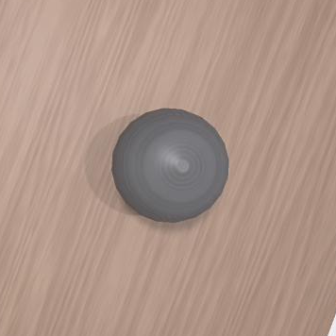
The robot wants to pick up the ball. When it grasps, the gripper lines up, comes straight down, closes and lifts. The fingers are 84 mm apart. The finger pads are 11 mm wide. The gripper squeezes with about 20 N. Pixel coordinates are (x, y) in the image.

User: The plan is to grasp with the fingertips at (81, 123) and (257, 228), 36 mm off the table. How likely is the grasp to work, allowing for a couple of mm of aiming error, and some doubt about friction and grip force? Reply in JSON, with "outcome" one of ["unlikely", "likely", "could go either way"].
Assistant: {"outcome": "could go either way"}
